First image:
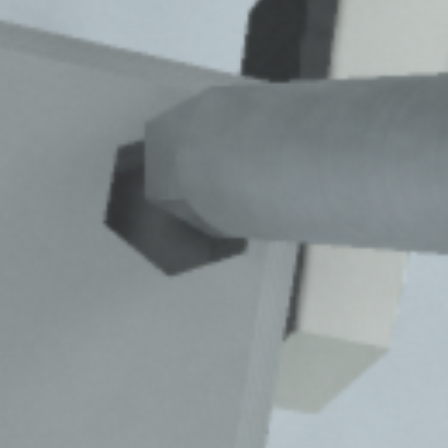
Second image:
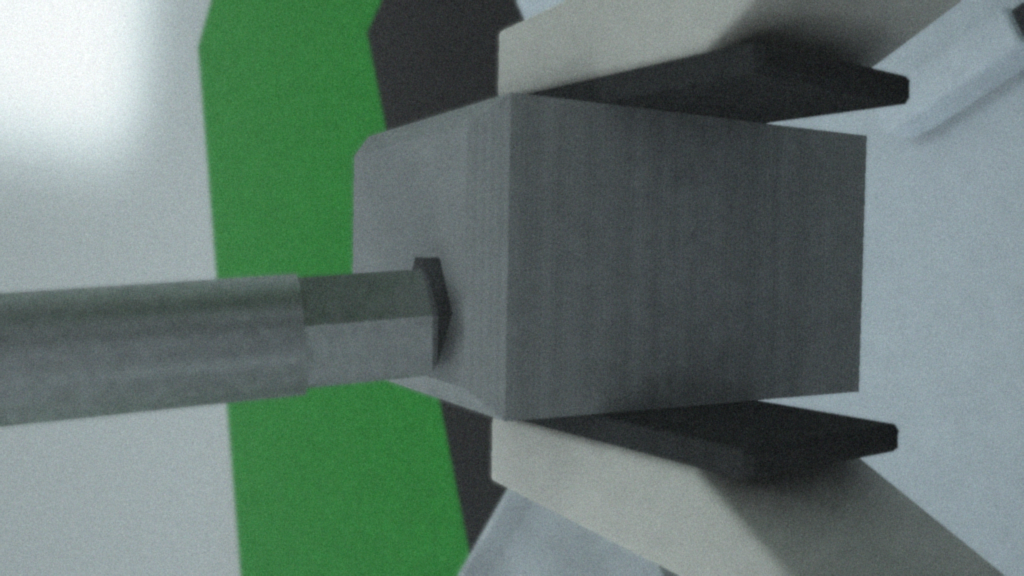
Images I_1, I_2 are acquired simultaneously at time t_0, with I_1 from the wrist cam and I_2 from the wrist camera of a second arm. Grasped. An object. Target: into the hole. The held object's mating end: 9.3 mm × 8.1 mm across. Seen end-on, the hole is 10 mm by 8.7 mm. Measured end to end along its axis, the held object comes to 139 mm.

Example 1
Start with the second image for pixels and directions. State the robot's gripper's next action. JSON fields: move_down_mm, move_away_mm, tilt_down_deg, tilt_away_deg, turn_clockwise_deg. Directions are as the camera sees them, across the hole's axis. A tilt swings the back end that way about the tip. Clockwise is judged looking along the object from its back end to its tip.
{"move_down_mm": -1.2, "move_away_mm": 2.5, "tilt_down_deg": -4, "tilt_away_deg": -12, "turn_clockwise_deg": 12}
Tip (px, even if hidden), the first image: [208, 161]
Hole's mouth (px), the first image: [182, 200]
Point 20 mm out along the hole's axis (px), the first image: [264, 129]
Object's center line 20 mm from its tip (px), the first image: [307, 162]
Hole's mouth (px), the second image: [426, 309]
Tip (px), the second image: [427, 323]
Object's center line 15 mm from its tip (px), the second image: [232, 340]
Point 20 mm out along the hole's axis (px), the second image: [172, 312]
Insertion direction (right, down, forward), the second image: [0.87, 0.00, 0.49]
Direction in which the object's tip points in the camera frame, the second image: [0.95, -0.07, 0.30]
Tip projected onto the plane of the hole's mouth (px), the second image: [439, 323]
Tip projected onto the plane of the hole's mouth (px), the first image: [204, 164]
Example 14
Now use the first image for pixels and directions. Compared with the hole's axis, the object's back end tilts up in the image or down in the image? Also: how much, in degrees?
Down, 12°
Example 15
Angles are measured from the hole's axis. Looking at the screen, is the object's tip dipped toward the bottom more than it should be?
No
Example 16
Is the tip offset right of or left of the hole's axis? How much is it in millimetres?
Right, 1.2 mm
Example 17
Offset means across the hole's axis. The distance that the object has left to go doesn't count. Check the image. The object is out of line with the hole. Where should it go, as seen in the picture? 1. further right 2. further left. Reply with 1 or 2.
2
